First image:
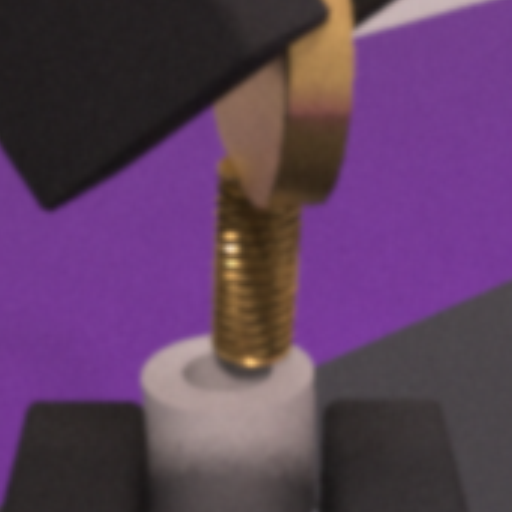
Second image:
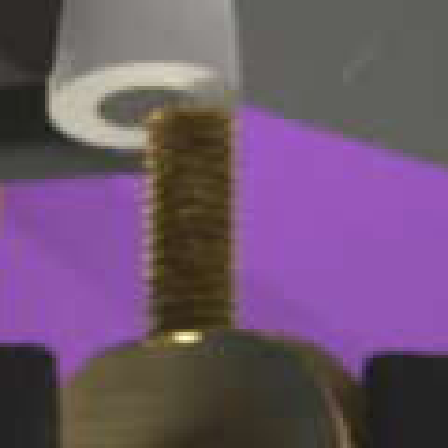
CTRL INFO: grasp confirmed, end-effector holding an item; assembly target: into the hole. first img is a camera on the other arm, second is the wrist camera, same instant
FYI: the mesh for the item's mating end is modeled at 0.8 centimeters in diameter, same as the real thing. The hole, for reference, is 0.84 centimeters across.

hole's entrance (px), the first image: (227, 370)
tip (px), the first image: (251, 345)
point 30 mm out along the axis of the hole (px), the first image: (212, 46)
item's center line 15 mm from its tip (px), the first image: (259, 200)
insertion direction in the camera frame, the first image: [0.04, 0.96, 0.29]
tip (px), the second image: (192, 119)
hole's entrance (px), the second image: (146, 108)
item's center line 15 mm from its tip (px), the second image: (192, 300)
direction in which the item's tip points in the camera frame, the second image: [-0.01, -0.94, 0.34]
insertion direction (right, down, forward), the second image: [-0.07, -0.89, 0.45]
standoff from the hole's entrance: 1.0 mm
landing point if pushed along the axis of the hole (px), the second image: (191, 107)
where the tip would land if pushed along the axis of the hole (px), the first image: (251, 355)

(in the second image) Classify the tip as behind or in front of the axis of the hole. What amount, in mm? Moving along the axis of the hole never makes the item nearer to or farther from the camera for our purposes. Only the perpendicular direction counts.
0.5 mm behind

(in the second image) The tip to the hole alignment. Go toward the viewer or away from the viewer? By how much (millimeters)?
0.5 mm toward

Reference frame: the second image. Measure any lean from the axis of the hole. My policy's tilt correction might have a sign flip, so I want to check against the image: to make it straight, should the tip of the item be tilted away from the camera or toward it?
The tip should be tilted away from the camera.

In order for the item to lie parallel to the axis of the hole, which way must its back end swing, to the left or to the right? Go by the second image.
right

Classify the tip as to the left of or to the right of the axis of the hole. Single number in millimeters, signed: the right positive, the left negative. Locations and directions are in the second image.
3.7

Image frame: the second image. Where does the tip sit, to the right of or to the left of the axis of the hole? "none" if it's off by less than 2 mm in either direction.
right

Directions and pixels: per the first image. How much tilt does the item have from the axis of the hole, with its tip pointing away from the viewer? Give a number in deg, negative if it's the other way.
7

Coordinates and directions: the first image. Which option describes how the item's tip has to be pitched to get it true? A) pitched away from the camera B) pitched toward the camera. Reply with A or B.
B
